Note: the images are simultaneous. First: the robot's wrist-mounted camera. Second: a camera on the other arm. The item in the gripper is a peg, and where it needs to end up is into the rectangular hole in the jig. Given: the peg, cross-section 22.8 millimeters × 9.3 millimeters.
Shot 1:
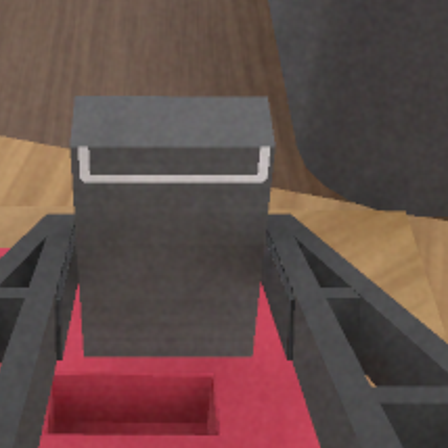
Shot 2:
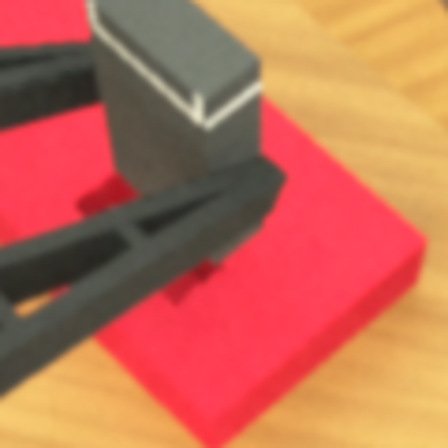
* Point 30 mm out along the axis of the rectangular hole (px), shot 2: (136, 114)

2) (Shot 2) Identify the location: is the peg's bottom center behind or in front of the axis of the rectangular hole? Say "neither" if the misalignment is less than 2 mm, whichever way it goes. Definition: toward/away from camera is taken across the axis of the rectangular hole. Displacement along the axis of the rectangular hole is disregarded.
neither

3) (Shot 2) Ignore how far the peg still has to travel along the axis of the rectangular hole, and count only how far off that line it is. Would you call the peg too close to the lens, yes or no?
Yes
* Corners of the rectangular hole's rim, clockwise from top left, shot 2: (72, 205), (121, 168), (224, 264), (175, 303)
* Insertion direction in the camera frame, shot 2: [0.00, 0.41, 0.91]
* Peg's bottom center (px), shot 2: (187, 198)
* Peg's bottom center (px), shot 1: (167, 330)
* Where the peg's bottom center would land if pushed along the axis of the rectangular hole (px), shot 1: (164, 377)
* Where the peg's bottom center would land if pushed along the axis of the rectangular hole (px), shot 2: (189, 237)
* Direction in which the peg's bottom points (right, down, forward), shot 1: [0.00, 0.78, 0.63]
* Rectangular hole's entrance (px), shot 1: (132, 402)

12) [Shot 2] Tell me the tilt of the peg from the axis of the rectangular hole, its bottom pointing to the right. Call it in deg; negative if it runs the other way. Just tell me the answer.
2
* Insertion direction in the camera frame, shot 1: [-0.03, 0.79, 0.62]
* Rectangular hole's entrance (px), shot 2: (148, 234)
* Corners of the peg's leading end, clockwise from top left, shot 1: (87, 304), (247, 304), (252, 357), (83, 357)
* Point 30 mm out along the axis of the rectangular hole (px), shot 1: (137, 253)

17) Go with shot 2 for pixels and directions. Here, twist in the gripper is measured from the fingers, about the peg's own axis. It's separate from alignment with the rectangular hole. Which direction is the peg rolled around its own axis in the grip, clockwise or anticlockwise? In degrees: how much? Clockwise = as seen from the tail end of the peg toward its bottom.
0 degrees
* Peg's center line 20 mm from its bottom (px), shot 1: (169, 228)
